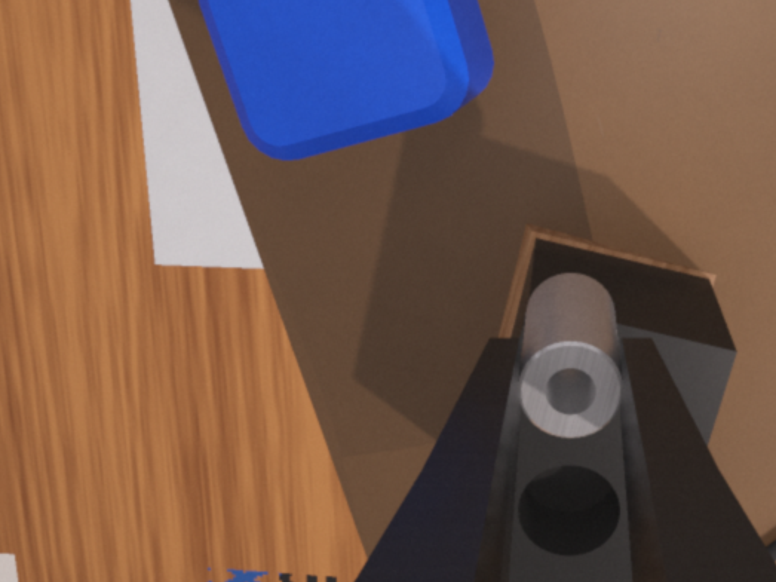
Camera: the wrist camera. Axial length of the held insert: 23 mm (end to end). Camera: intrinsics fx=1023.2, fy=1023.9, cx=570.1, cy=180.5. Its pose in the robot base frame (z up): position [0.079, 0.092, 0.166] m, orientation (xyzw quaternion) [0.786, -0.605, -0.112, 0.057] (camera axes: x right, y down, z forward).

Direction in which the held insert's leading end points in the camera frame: [0.00, -0.25, 0.97]
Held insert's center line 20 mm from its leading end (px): (570, 378)
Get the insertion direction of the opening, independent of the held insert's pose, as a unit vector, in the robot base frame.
[0.00, 0.11, -0.99]
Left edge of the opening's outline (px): (518, 511)
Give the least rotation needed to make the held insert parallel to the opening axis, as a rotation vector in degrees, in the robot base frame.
[0, 0, 0]
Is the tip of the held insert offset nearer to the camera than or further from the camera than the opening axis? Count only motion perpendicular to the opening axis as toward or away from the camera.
Nearer
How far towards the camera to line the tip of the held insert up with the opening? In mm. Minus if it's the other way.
-31
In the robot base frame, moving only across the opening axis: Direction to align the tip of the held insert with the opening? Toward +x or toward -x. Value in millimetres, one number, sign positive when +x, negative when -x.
-30
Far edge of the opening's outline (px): (569, 555)
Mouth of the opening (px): (569, 511)
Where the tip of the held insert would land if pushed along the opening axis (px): (570, 311)
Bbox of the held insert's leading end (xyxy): [526, 273, 614, 355]
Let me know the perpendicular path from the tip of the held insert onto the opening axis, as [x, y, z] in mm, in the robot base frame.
[-30.3, -7.3, -0.8]
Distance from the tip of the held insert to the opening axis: 31 mm
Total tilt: 0.0°
